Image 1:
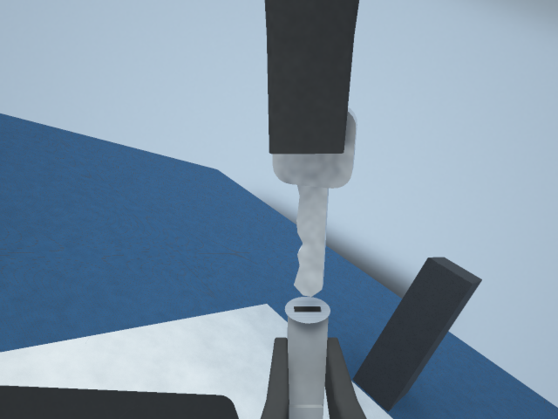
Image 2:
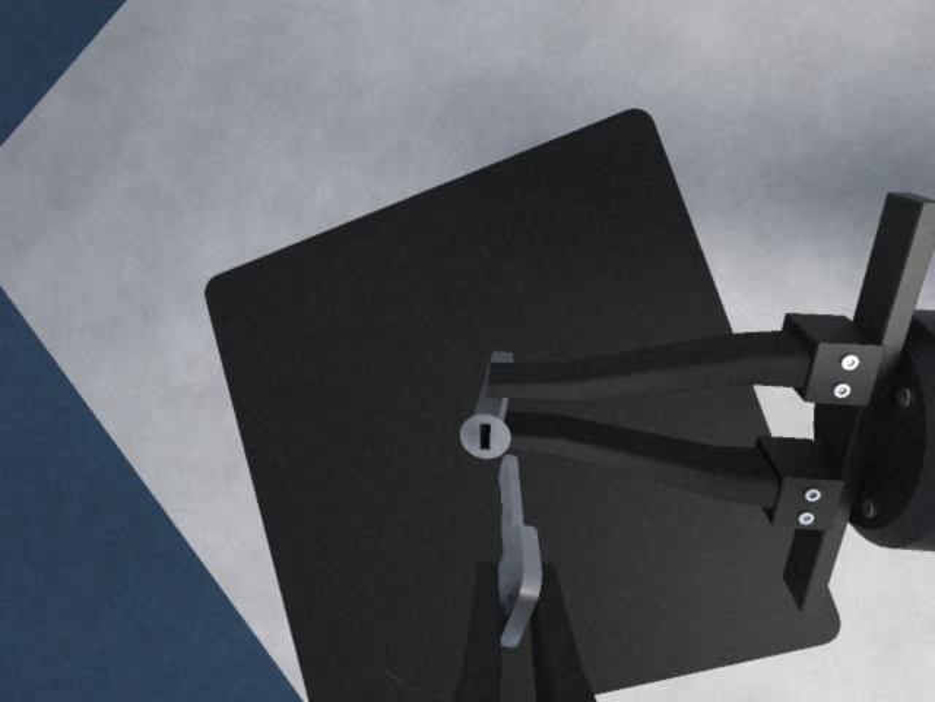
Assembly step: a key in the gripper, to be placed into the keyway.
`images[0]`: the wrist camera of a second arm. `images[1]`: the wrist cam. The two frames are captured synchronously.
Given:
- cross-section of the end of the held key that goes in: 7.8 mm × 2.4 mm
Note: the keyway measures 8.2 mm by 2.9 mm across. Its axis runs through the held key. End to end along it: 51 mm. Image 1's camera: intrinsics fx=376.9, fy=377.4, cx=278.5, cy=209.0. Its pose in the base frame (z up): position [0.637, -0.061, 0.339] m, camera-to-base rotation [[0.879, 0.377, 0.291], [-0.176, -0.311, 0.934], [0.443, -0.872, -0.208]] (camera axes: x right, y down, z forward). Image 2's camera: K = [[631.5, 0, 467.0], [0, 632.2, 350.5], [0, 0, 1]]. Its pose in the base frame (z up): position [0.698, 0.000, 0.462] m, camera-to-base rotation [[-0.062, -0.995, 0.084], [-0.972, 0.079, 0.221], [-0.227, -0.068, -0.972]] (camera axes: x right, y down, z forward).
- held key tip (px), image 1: [308, 293]
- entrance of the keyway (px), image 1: [307, 309]
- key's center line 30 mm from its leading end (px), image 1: [311, 195]
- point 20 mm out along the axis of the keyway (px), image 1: [309, 249]
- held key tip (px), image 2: [507, 461]
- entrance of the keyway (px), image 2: [485, 436]
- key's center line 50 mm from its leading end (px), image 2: [517, 614]
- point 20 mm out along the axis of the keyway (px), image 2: [474, 478]
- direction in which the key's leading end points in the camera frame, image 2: [0.02, -0.40, 0.92]
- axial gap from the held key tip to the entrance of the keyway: 10.0 mm
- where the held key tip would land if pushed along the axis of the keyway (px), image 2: [510, 441]
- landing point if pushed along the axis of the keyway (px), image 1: [307, 323]

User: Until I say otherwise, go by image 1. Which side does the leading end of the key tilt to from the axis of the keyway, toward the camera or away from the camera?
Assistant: away

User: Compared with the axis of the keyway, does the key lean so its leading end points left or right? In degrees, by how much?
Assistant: 0 degrees

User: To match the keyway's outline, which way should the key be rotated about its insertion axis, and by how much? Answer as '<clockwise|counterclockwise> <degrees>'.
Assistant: counterclockwise 15

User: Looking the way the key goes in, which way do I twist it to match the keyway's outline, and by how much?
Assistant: Counterclockwise, 15°

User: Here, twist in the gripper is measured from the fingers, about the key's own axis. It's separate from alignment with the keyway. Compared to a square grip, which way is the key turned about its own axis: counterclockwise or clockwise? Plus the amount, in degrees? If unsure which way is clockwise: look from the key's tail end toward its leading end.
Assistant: clockwise, 15 degrees

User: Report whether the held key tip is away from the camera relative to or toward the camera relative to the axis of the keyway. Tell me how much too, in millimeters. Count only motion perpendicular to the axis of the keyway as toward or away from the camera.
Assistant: toward, 7.1 mm

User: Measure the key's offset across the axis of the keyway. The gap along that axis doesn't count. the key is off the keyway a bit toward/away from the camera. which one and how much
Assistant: toward, 7.1 mm

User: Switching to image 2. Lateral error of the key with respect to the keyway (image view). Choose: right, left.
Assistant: Right
